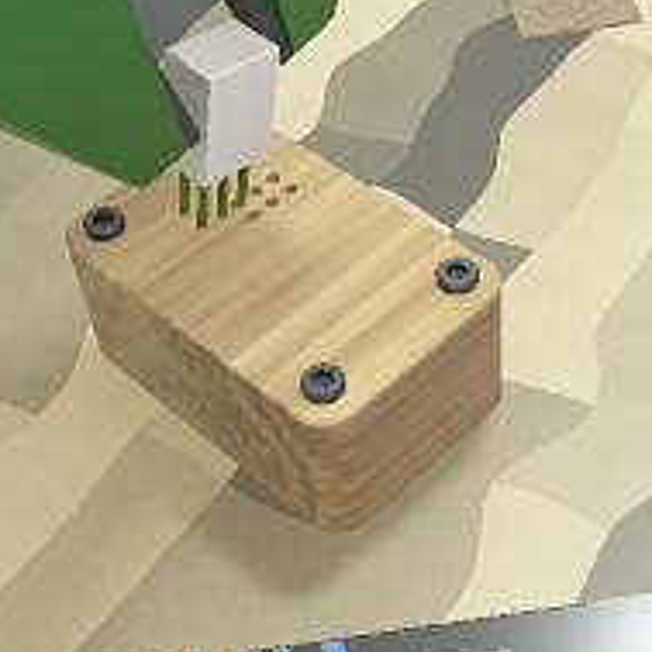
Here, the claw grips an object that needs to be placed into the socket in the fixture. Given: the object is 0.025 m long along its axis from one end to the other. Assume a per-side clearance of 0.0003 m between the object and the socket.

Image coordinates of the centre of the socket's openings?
(262, 196)
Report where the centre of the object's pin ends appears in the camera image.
(212, 208)
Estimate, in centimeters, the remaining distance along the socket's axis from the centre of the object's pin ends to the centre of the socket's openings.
0.8 cm
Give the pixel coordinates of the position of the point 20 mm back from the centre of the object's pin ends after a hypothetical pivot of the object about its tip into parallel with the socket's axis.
(188, 87)
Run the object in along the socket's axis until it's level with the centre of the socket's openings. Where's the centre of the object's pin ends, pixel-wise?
(221, 249)
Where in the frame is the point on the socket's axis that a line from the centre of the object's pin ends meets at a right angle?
(255, 154)
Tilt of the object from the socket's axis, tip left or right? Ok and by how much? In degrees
left, 12 degrees
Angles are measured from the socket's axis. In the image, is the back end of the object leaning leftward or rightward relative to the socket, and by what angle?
Rightward, 12°
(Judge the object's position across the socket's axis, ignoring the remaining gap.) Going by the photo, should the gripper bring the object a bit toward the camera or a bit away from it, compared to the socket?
A bit away from the camera, 9 mm.
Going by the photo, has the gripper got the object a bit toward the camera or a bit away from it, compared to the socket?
A bit toward the camera, 9 mm.
